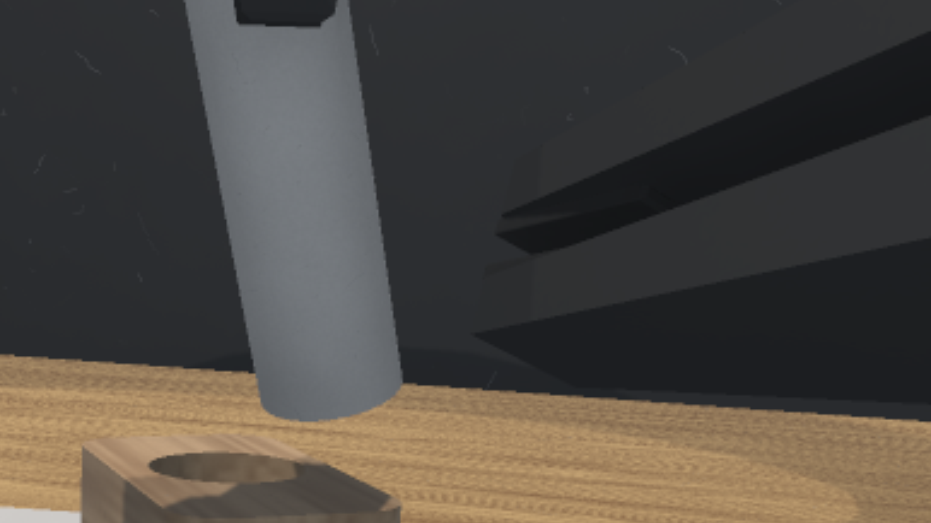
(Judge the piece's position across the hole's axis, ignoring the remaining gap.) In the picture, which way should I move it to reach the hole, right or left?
left

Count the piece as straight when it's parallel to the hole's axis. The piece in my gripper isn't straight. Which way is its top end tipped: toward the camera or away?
Toward the camera.

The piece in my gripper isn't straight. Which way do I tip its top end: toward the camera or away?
Away from the camera.

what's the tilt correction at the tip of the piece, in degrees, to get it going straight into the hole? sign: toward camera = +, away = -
+16°

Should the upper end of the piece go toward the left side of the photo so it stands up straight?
No

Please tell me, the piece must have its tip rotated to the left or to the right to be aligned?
To the left.
